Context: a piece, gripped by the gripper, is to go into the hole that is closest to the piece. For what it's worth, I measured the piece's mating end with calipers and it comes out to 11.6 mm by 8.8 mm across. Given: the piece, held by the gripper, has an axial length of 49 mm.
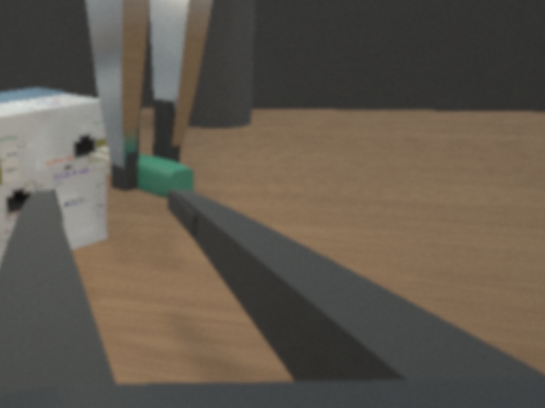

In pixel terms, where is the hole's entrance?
x=85, y=148
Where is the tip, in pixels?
x=100, y=159
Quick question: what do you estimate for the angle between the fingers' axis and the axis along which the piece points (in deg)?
90°
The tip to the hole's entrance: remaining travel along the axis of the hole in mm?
11.1 mm
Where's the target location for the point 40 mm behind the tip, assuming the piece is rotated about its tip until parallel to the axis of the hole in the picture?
x=167, y=178
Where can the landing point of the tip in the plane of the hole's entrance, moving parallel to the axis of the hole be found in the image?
x=84, y=155
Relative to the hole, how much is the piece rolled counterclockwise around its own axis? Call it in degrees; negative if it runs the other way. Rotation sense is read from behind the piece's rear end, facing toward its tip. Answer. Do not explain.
-2
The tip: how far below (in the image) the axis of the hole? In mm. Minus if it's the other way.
3.3
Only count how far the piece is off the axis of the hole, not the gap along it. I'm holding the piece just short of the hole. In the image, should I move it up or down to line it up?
up
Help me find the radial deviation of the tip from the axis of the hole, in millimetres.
3.4 mm
